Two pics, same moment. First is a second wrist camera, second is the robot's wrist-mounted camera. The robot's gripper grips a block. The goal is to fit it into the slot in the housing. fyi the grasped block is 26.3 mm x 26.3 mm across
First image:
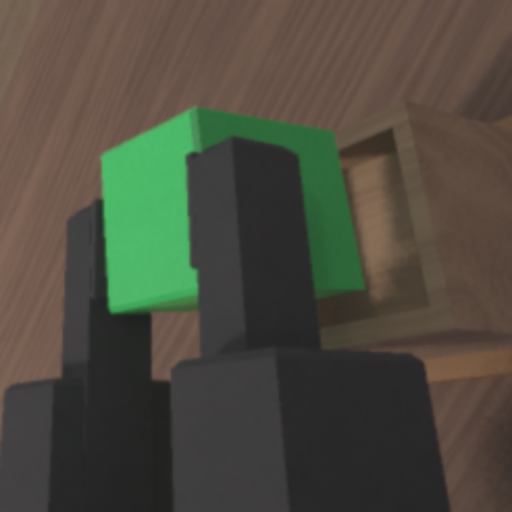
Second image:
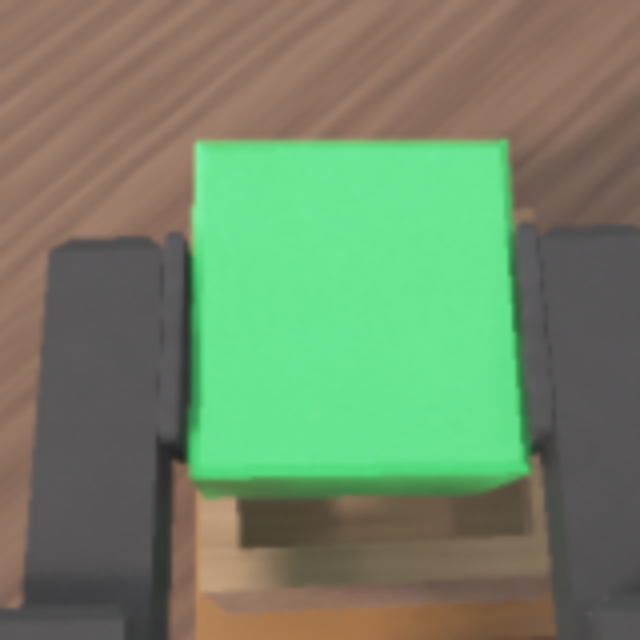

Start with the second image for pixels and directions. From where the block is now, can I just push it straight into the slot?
Not yet. Swing the block's rear end 4 degrees left and 5 degrees toward the top of the picture, pivoting on its leading end. Shift the block 0.4 cm right and 0.1 cm toward the bottom of the picture. Then guide it straight in.

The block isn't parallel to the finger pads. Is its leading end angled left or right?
left
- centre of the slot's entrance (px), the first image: (345, 232)
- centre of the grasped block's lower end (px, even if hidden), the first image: (295, 222)
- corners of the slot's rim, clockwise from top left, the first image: (281, 175), (392, 126), (429, 306), (300, 332)
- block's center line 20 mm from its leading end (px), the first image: (210, 216)
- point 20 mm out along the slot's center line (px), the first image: (259, 218)
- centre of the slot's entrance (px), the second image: (376, 388)
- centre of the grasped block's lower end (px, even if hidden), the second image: (337, 357)
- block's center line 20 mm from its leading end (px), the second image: (348, 324)
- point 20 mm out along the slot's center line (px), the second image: (378, 344)
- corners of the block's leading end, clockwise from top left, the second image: (216, 235), (452, 233), (466, 486), (212, 490)
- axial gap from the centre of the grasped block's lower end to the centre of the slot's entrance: 0.8 cm
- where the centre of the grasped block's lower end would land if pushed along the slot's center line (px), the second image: (338, 374)
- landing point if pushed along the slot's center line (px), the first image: (328, 228)
